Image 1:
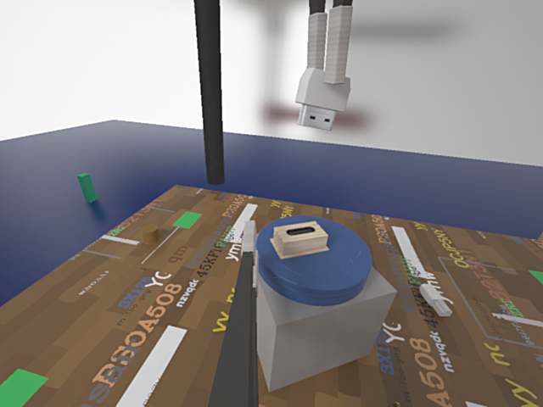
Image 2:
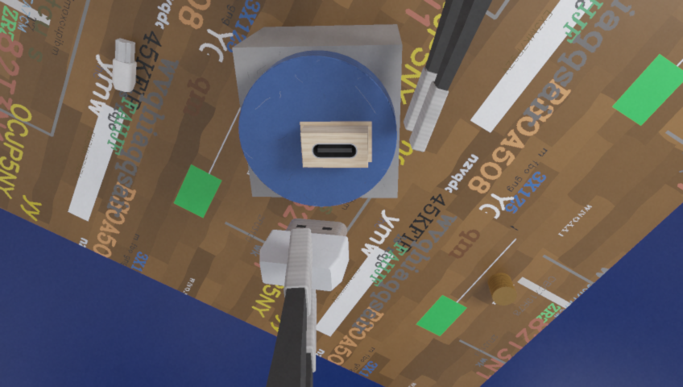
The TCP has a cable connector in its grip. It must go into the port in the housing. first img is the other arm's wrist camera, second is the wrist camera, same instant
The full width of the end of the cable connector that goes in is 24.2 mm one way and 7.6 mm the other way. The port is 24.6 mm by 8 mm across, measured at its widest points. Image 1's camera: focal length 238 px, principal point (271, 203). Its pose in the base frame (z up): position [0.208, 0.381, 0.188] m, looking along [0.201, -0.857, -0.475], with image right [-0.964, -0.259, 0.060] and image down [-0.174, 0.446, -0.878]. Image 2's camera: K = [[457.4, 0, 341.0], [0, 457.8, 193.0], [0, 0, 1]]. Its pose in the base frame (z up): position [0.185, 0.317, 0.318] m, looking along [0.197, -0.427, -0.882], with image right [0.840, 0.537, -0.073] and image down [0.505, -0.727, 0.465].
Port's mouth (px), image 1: (300, 230)
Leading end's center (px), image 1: (314, 127)
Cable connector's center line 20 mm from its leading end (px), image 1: (323, 93)
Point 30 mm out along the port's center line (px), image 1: (305, 197)
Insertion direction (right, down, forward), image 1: [-0.06, 0.88, 0.47]
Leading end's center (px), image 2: (318, 227)
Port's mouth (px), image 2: (334, 150)
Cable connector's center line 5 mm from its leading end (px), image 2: (315, 234)
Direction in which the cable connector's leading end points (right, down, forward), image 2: [0.22, -0.49, 0.84]
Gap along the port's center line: 79.9 mm
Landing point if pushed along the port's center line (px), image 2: (335, 152)
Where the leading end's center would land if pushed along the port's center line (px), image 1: (300, 230)
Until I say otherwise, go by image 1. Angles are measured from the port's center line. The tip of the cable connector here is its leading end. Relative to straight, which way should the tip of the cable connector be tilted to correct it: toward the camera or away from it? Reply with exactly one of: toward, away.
away
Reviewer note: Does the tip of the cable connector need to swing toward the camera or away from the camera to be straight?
The tip needs to swing 6° away from the camera.
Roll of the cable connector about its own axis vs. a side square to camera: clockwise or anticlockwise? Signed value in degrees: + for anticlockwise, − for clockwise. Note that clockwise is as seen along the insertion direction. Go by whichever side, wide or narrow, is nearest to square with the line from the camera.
31
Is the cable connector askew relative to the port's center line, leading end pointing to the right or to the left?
Left
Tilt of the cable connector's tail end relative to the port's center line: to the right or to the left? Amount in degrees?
Right, 6°
